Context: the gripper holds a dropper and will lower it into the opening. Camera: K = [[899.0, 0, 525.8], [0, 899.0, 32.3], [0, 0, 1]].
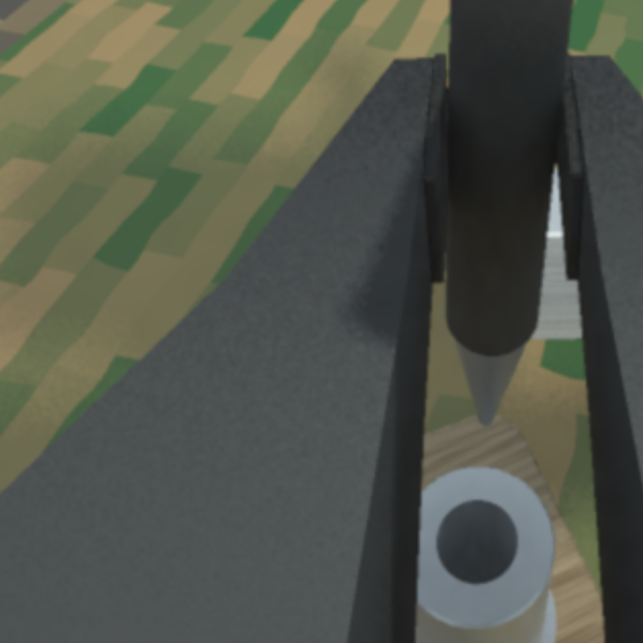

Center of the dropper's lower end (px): (485,418)
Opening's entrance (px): (477,540)
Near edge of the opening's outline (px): (474,584)
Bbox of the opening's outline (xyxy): [436, 499, 518, 584]
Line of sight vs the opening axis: 26°
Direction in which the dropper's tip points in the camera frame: [-0.06, 0.81, 0.58]
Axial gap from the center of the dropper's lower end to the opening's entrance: 11.7 mm
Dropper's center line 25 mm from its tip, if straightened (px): (492,307)
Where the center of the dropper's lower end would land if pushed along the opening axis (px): (483,463)
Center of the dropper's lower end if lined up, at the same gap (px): (479,496)
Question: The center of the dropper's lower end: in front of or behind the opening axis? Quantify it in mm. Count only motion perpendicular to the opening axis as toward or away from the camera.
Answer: 11.6 mm behind
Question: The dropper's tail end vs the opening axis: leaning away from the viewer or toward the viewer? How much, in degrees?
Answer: 1° toward
